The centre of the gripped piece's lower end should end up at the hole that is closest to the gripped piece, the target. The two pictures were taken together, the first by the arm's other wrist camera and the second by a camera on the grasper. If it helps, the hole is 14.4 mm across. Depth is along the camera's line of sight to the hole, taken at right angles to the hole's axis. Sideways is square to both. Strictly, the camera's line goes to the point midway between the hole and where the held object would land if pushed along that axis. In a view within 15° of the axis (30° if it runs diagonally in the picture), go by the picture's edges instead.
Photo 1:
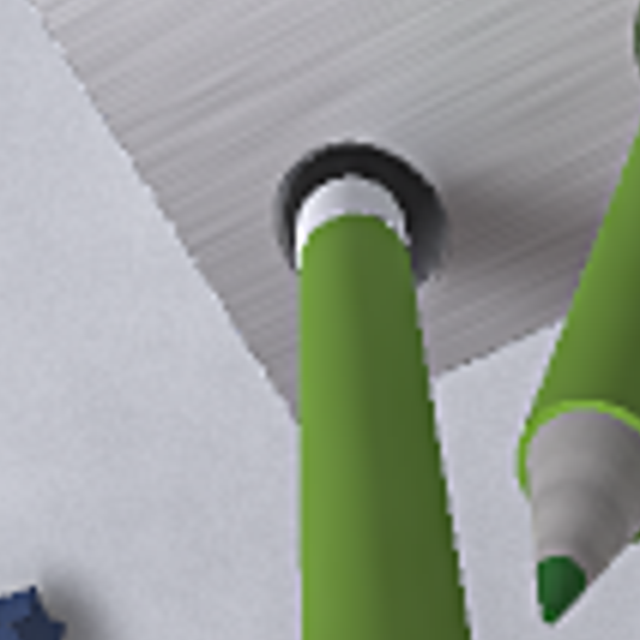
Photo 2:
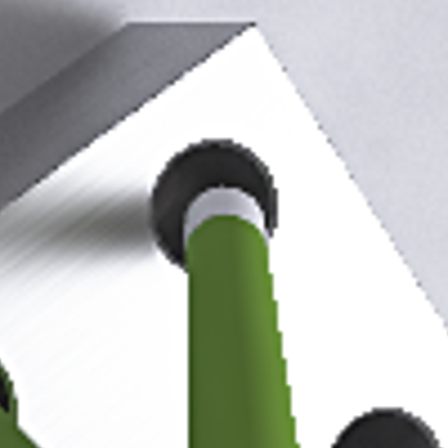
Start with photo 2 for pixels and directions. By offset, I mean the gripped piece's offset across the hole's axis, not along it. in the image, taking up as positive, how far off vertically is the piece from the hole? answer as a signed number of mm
-1 mm
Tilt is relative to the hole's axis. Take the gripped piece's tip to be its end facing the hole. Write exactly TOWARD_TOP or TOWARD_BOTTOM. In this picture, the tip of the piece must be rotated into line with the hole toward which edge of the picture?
TOWARD_BOTTOM
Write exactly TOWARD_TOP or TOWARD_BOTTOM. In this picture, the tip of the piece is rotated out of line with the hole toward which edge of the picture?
TOWARD_TOP
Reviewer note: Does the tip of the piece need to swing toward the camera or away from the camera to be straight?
The tip needs to swing 13° toward the camera.
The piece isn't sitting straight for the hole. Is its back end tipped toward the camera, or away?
Toward
